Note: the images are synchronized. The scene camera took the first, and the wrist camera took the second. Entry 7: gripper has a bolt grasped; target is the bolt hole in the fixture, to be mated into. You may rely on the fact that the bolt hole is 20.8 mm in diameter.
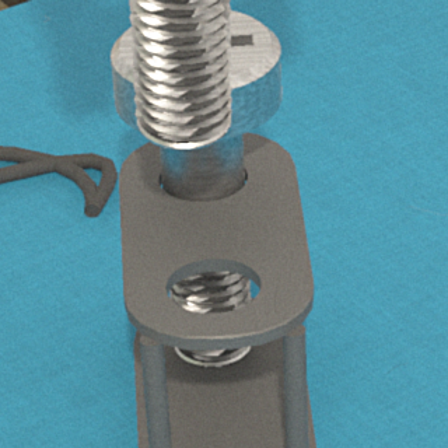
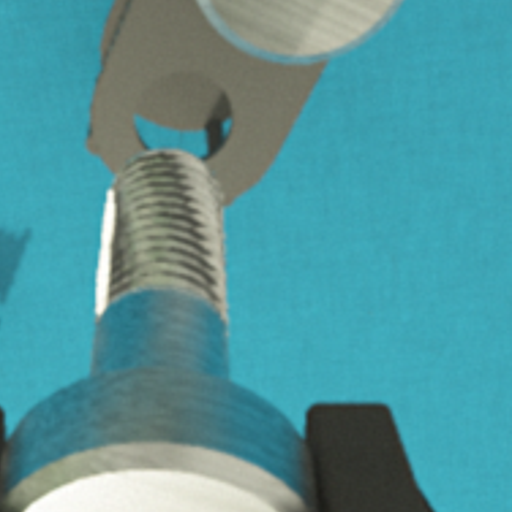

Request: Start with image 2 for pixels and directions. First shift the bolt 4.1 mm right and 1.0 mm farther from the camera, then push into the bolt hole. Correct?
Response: No. Swing the bolt's tail end 6 deg closer to the camera, pivoting on its leading end. Then make that move, and guide it straight in.
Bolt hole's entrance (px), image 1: (213, 285)
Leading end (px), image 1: (184, 123)
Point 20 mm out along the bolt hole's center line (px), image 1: (209, 207)
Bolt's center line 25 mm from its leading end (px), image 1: (180, 19)
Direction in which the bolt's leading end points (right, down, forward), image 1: [-0.01, 0.67, 0.74]
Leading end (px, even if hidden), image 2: (165, 195)
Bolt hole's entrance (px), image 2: (183, 119)
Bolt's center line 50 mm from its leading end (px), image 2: (159, 381)
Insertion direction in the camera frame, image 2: [0.00, -0.54, 0.84]
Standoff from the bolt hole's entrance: 41.2 mm
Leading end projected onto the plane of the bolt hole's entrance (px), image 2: (163, 116)
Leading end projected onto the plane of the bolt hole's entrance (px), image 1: (194, 289)
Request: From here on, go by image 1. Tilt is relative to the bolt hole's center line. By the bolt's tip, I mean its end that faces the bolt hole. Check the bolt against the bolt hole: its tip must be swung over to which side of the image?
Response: Right
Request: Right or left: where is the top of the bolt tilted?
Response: right
